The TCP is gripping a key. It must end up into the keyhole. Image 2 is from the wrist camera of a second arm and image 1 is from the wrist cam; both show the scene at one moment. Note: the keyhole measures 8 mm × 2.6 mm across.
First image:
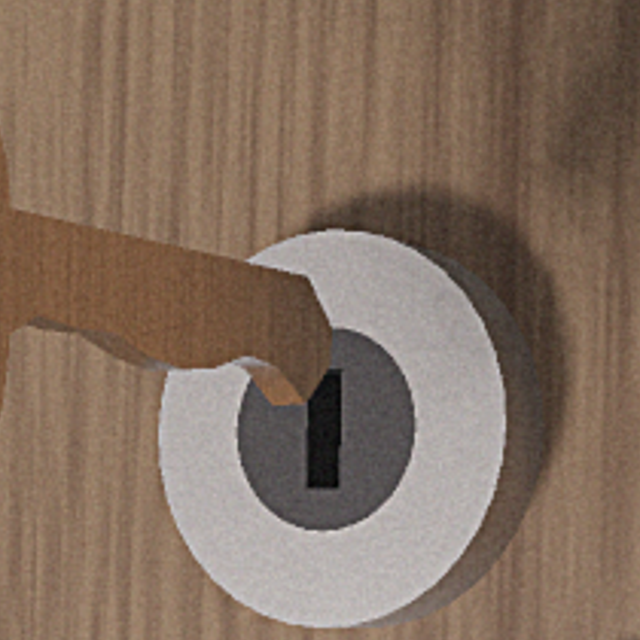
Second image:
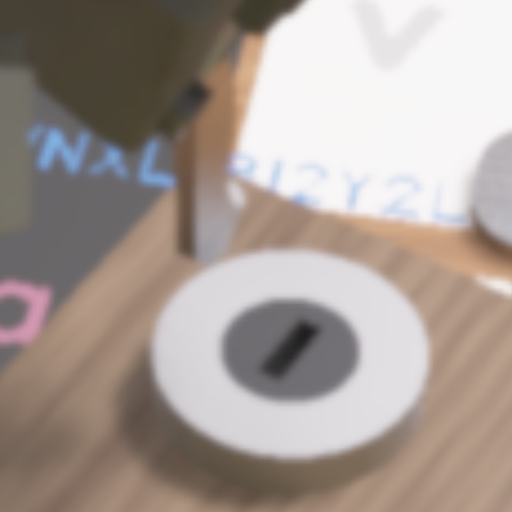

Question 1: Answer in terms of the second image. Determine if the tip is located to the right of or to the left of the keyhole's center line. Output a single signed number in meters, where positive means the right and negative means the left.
-0.0078
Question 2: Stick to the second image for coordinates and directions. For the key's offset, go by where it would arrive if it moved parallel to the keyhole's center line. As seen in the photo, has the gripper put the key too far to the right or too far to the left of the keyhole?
It has put it too far to the left.
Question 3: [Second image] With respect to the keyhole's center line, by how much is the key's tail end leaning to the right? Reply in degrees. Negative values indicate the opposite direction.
0
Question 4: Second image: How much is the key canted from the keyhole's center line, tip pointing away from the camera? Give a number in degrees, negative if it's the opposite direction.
0
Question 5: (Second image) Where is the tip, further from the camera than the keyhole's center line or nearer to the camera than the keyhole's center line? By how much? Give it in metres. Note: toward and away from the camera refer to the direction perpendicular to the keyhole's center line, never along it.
0.0000 m
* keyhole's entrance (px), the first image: [324, 429]
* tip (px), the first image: [315, 345]
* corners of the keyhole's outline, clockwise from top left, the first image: [308, 369], [342, 368], [340, 488], [306, 489]
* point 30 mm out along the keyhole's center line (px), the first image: [62, 393]
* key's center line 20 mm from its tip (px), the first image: [131, 312]
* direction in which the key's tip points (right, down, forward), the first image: [0.56, 0.01, 0.83]
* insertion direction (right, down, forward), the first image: [0.56, 0.01, 0.83]
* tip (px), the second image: [208, 254]
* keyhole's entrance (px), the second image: [290, 349]
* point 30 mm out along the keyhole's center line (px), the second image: [298, 121]
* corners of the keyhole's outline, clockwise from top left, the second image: [300, 318], [323, 329], [280, 381], [256, 370]
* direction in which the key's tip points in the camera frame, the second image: [0.01, 0.68, 0.74]
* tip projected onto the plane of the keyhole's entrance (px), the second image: [209, 348]
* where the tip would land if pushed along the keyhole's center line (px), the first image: [414, 364]
